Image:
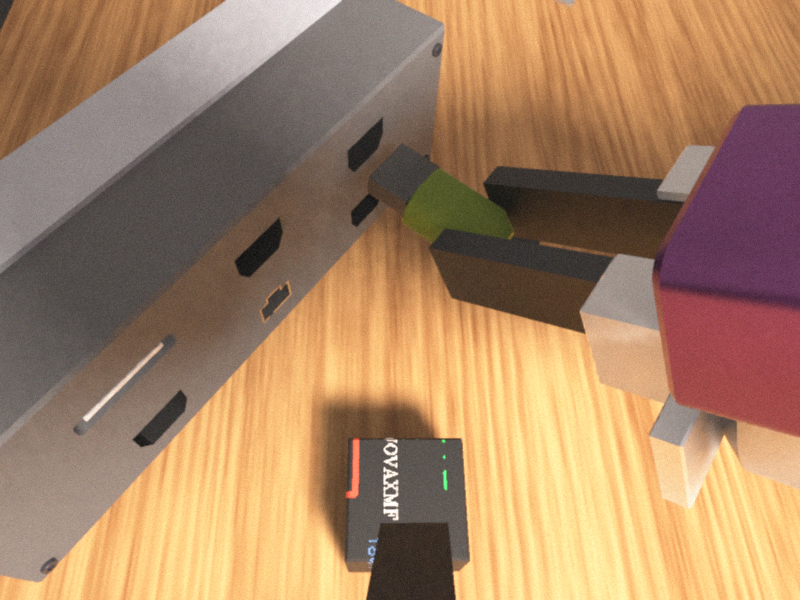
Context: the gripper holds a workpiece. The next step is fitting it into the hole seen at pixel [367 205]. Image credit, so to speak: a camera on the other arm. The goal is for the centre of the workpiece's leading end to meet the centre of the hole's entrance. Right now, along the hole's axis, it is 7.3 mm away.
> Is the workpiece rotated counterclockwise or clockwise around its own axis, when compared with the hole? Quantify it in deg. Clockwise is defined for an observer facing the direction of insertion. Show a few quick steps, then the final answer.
Across its tip, its midline runs from (366, 188) to (400, 154)
Matched to the hole, that would run from (366, 188) to (400, 154)
So it's rolled about 0°
Final answer: 0°
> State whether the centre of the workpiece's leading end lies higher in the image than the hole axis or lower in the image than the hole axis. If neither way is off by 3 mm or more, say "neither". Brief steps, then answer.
Tip at (383, 171), hole at (367, 205)
Gap along the axis ≈ 7.3 mm
Pushed straight in, it lands at (364, 160)
Its miss has a component of 37.6 px toward the top of the picture
Scale that way ≈ 3.07 px/mm
Offset = 37.6 / 3.07 = 12.2 mm
Final answer: higher
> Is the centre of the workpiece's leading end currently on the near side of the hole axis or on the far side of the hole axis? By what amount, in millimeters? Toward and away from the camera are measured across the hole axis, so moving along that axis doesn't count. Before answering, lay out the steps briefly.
Tip at (383, 171), hole at (367, 205)
Gap along the axis ≈ 7.3 mm
Pushed straight in, it lands at (364, 160)
Its miss has a component of 23.8 px to the near side
Scale that way ≈ 1.22 px/mm
Offset = 23.8 / 1.22 = 19.5 mm
Final answer: near side, 19.5 mm
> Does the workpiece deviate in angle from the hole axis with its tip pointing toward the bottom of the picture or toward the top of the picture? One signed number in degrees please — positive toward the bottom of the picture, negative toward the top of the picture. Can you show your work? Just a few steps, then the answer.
Tip at (383, 171)
30 mm back along its center line: (463, 224)
If it were straight, that would be at (465, 218)
The difference has a component of 5.9 px toward the bottom of the picture
At about 3.39 px/mm, that's 5.9 / 3.39 = 1.7 mm
Its back end leans asin(1.7 / 30) = 3° that way, so its tip points toward the top of the picture
Final answer: -3
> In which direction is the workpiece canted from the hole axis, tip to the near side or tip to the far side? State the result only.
near side
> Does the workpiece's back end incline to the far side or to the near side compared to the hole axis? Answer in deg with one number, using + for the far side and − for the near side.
4
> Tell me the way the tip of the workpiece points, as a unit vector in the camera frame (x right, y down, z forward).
[-0.80, -0.56, 0.18]
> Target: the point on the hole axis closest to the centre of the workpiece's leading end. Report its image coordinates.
(384, 215)
